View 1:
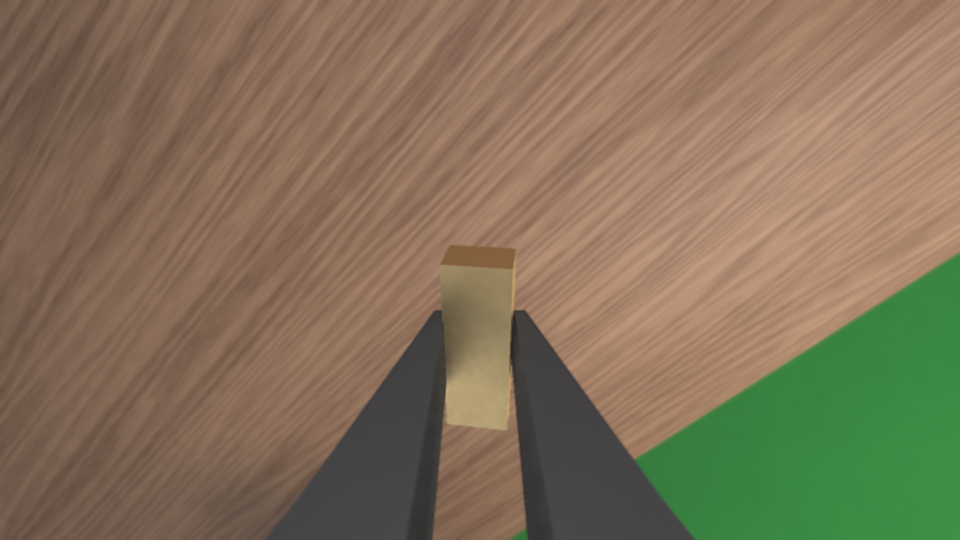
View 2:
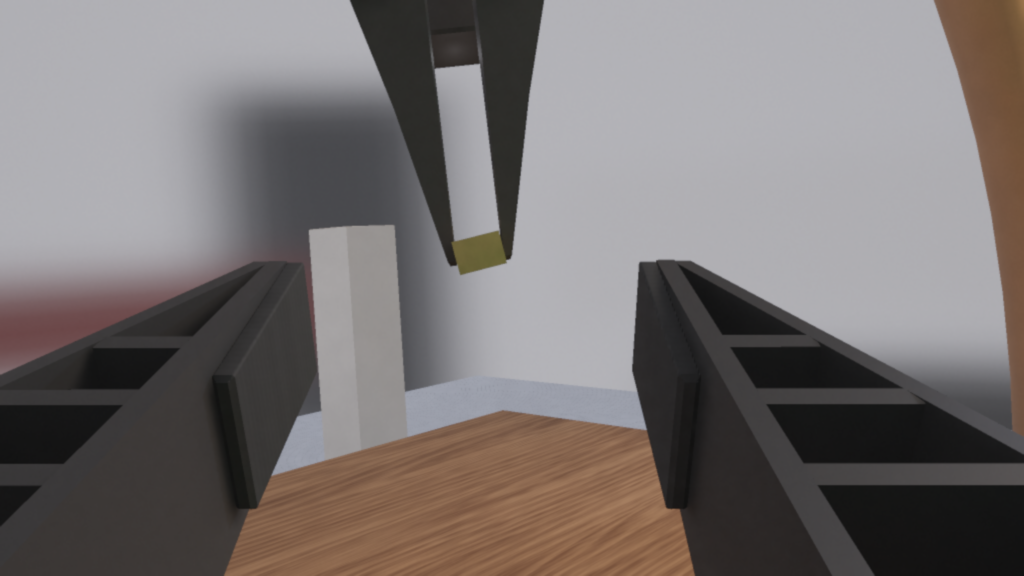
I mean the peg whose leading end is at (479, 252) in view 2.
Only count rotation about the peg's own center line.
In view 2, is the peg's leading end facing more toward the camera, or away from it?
Toward
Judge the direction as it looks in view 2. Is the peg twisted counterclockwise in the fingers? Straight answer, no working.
Yes
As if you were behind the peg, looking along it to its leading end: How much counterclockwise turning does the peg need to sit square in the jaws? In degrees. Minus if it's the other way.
+8
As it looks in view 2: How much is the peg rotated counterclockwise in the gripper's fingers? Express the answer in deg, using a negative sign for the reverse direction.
+8
